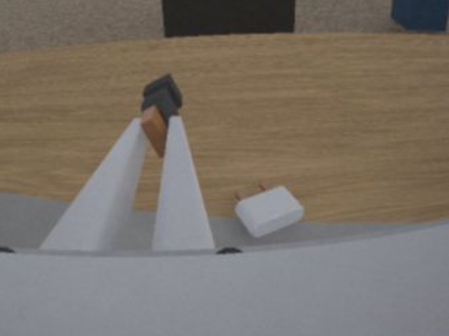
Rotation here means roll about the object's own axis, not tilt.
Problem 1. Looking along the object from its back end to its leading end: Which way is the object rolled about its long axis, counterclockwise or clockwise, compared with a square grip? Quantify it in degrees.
24.5 deg counterclockwise
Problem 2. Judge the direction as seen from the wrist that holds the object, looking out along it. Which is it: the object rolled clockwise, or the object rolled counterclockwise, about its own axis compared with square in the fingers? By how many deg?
24.5 deg counterclockwise
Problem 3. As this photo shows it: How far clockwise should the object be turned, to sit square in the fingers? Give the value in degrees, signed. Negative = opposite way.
24.5
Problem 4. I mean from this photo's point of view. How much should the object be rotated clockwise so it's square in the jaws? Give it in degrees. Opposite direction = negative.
24.5
